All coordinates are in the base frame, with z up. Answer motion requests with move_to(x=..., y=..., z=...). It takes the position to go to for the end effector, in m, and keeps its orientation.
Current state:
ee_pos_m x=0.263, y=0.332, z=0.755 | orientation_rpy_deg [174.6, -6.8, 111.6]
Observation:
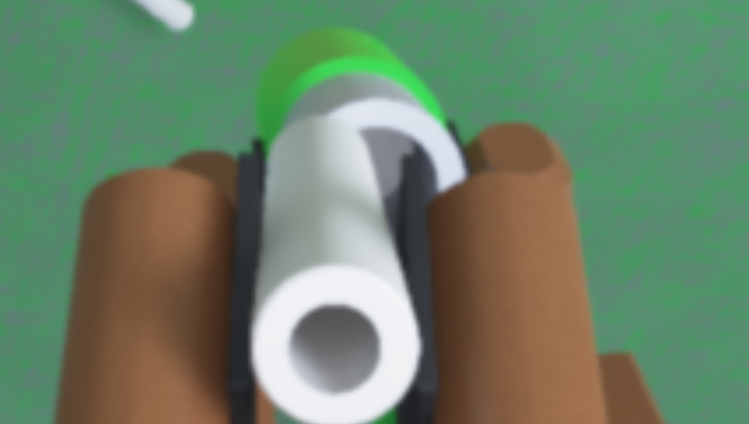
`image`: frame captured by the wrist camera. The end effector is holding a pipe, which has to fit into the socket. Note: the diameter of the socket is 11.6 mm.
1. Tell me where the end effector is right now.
x=0.263, y=0.332, z=0.755
